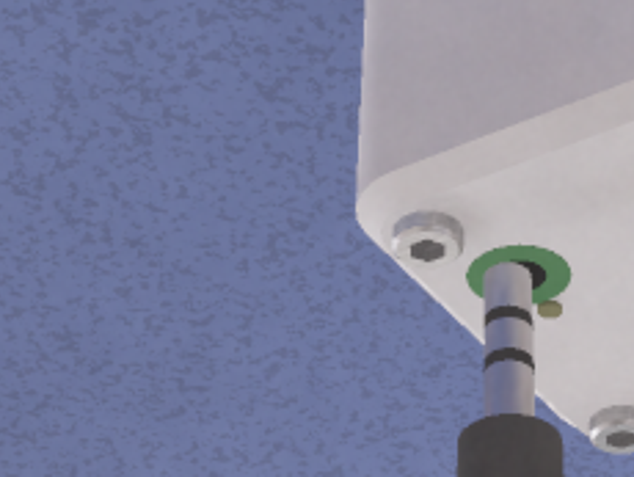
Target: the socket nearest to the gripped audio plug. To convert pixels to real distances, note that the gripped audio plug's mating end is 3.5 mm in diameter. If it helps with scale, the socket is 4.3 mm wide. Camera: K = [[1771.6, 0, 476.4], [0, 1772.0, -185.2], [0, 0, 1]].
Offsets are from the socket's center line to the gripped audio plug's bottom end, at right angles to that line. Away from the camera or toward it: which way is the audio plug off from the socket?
toward

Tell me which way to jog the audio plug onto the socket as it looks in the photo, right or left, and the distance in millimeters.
Right, 0.9 millimeters

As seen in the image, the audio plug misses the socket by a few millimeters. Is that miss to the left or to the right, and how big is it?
To the left, 0.9 mm

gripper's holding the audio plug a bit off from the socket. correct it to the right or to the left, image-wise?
to the right

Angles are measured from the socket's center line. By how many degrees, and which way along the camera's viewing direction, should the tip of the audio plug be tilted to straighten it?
3° toward the camera

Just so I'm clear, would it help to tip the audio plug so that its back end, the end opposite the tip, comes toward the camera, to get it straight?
No
